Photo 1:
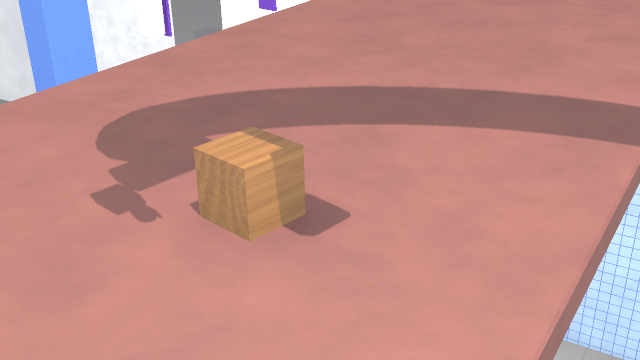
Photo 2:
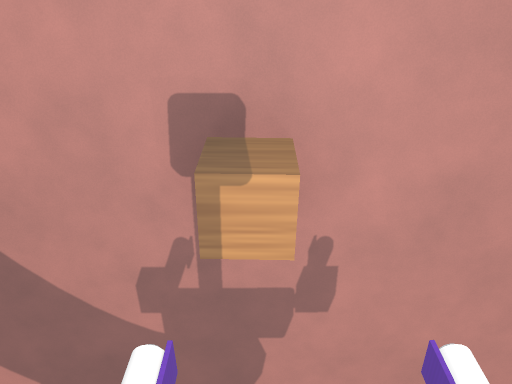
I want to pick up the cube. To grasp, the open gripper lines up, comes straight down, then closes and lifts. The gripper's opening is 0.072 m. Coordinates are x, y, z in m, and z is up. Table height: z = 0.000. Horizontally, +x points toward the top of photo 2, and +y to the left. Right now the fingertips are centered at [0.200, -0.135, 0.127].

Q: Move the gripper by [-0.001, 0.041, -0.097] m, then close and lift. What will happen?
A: A finger hits the cube on the way in.
